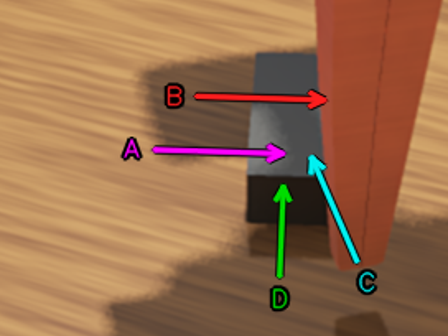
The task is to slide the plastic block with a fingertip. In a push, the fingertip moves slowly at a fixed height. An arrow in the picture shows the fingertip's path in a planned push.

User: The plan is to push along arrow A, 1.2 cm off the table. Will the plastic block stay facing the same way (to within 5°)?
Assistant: No.
